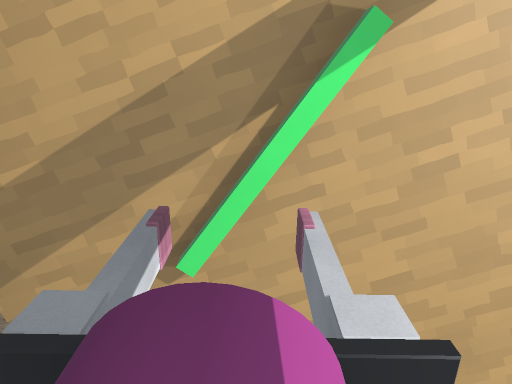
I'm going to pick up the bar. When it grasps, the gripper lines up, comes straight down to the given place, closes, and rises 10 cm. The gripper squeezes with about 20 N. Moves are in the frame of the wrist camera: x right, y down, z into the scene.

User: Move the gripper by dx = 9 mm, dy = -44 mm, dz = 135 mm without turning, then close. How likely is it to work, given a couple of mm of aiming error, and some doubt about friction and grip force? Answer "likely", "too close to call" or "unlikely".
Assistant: too close to call

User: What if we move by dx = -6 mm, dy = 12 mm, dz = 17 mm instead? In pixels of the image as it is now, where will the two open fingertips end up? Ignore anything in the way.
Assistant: [166, 246] and [280, 248]

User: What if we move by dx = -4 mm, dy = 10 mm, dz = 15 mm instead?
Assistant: [170, 244] and [285, 246]
